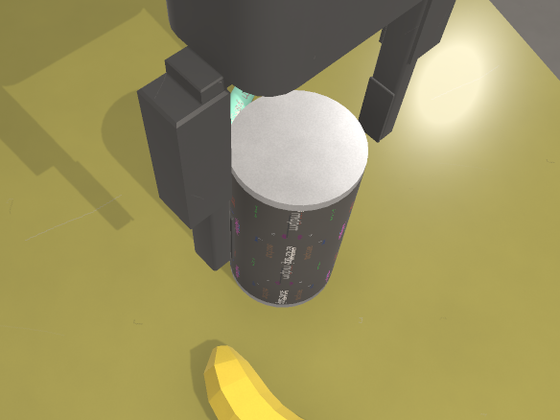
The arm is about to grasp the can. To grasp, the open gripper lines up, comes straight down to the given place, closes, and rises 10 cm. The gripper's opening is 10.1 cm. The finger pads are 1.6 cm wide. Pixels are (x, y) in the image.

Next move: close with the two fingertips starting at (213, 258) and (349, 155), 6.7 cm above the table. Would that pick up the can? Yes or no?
Yes
